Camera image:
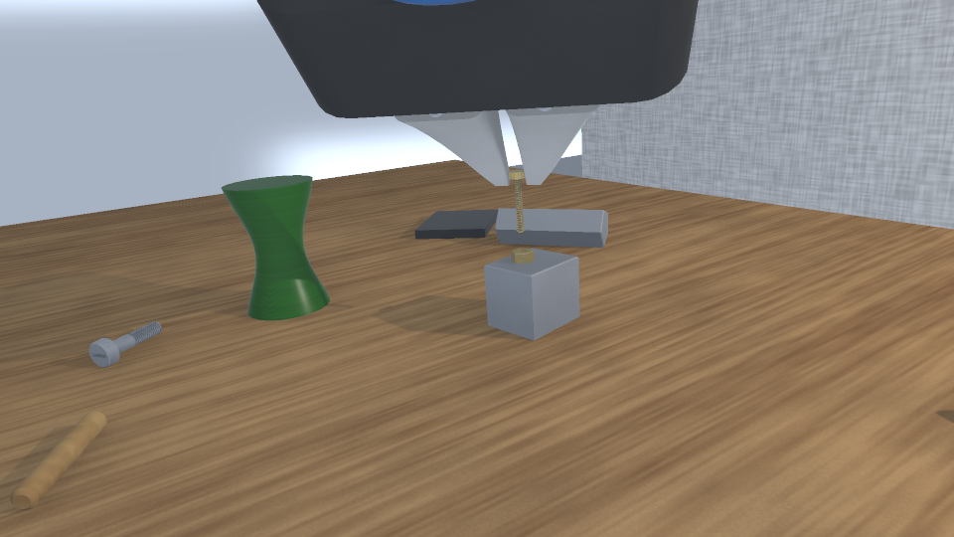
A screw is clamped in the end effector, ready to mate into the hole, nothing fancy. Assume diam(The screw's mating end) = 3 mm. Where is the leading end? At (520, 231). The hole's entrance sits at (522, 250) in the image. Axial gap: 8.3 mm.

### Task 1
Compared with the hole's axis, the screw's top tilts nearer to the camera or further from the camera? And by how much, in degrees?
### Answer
0 degrees
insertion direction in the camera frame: [0.07, 0.95, 0.30]
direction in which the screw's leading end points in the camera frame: [0.08, 0.95, 0.30]
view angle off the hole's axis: 74 degrees
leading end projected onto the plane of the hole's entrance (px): (521, 250)
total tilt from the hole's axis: 1 degree
